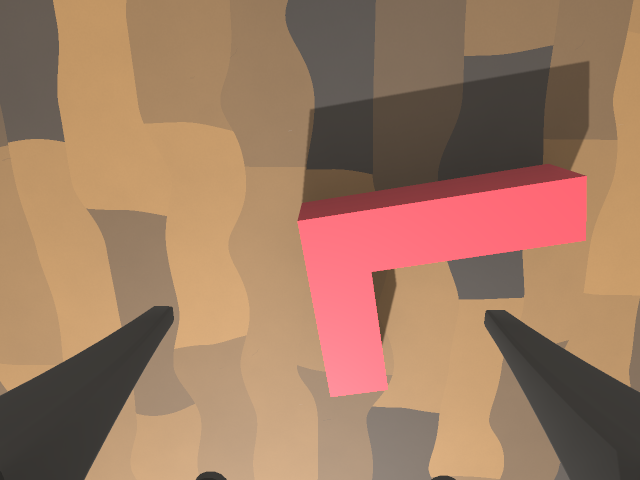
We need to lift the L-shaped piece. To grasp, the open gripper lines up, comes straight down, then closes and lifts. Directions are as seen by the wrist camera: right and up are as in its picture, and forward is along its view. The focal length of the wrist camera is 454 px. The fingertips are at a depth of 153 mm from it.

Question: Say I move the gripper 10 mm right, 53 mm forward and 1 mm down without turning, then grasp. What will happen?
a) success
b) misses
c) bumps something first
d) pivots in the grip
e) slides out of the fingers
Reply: b

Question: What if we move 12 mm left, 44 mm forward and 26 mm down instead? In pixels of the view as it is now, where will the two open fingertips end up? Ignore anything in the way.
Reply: (178, 356) and (420, 359)

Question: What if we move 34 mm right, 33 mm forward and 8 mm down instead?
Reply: (282, 320) and (539, 323)
